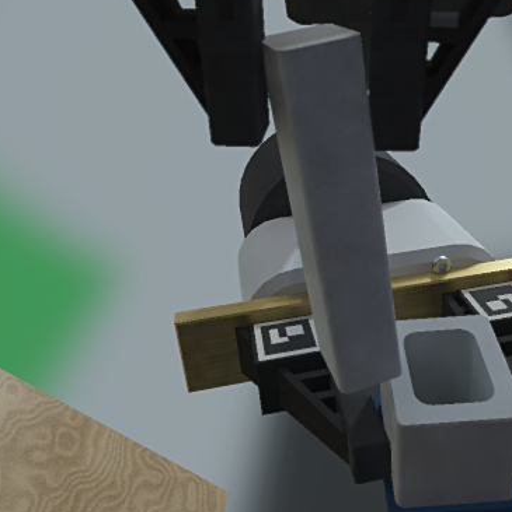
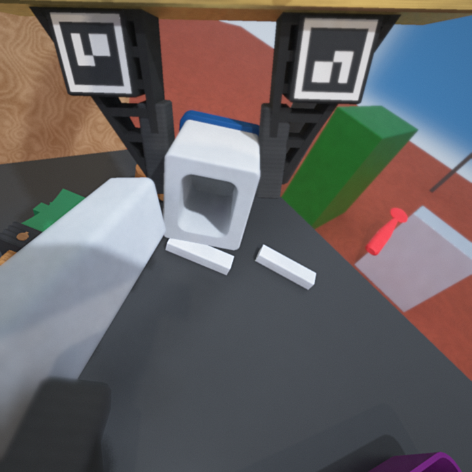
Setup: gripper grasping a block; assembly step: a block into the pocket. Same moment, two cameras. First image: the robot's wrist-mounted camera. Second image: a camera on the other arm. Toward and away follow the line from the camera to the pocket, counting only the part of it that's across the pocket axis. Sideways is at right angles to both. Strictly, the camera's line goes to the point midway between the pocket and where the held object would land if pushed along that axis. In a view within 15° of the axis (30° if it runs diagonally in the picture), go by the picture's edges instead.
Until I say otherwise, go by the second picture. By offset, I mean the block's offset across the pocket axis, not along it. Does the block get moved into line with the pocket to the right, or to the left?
right
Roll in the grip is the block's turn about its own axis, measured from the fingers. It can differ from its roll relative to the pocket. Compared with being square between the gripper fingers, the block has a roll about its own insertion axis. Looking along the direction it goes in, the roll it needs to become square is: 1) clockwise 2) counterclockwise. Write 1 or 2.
1
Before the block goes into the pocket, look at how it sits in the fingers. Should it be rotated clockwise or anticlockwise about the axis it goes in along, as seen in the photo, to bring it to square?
It should be rotated clockwise.
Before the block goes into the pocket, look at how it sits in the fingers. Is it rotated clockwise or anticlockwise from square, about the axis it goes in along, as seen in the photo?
It's rotated anticlockwise from square.
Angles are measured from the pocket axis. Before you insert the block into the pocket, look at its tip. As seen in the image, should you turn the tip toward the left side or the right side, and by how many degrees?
The left side, 6 degrees
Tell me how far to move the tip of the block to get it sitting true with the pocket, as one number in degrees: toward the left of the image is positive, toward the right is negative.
6°
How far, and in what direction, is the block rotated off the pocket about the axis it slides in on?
16 degrees counterclockwise
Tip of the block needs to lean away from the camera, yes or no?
No
